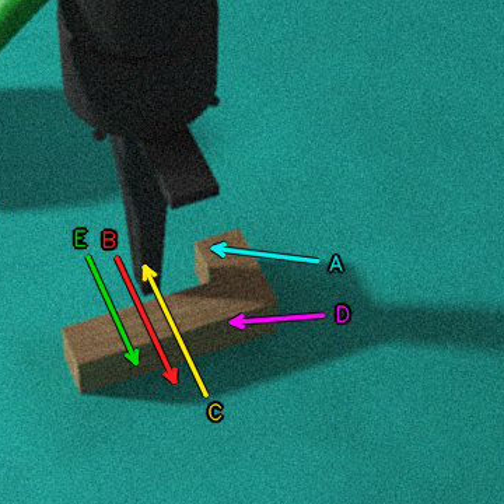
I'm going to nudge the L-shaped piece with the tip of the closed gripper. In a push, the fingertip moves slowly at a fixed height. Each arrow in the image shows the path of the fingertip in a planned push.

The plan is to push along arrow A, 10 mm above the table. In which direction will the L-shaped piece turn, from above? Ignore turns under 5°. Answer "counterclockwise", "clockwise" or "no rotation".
counterclockwise
